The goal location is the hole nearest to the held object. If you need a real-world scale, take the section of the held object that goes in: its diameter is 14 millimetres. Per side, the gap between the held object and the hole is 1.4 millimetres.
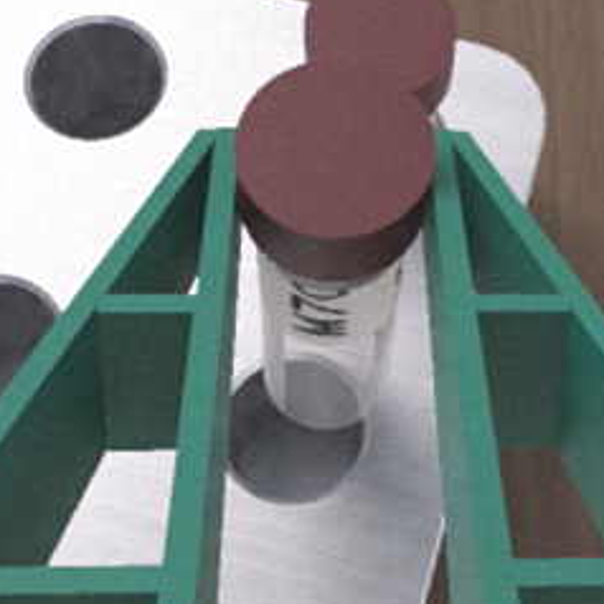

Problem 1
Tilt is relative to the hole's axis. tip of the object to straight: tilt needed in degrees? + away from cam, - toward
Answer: +2°

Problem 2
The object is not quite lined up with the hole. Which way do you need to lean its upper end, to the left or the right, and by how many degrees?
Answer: To the left, 2°

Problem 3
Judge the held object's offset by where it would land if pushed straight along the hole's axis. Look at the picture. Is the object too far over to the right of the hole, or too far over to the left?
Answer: right

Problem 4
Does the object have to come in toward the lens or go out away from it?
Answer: in

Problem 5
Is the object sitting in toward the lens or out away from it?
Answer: out

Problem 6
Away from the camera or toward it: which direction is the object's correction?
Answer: Toward the camera.
